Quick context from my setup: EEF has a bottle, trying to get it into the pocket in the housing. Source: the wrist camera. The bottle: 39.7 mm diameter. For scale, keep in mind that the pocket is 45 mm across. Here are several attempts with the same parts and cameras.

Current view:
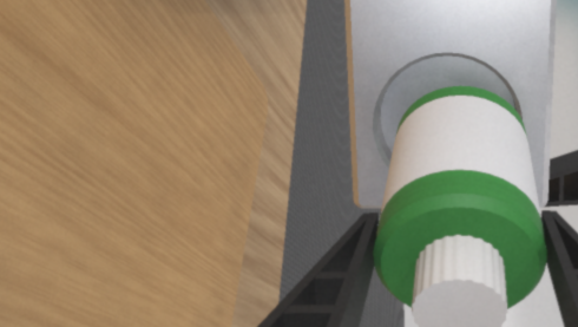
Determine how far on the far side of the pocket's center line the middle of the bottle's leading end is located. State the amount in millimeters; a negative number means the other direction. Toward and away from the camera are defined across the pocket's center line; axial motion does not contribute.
1.9

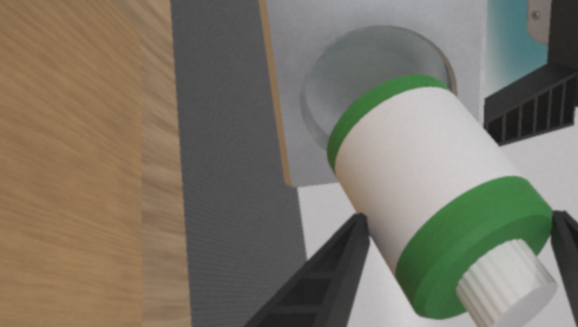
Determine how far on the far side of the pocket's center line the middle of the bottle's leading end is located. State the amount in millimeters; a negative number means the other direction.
2.4

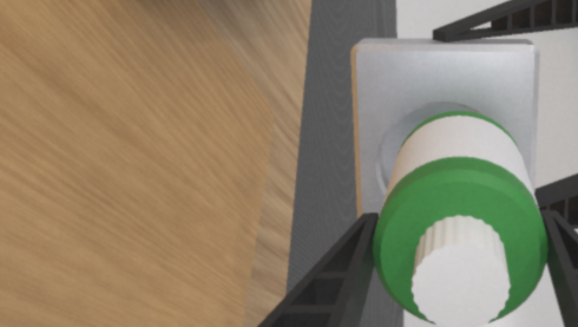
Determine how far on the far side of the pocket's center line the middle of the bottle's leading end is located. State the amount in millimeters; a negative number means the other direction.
-7.3

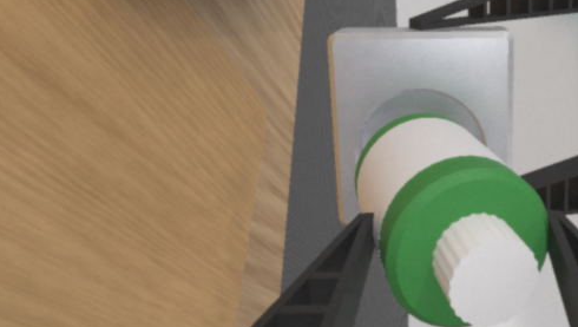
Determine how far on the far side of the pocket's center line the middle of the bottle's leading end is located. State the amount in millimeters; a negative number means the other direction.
-3.3

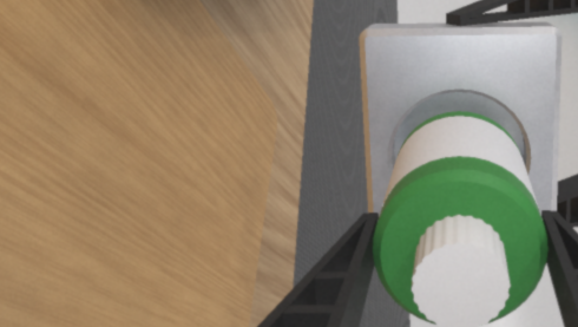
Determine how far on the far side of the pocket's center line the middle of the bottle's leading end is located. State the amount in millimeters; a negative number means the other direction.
0.0

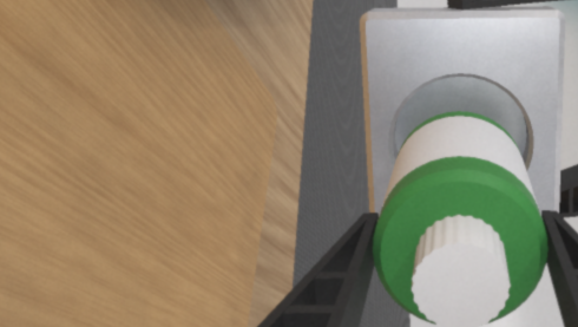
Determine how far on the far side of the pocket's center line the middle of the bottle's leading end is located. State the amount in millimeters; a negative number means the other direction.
5.4
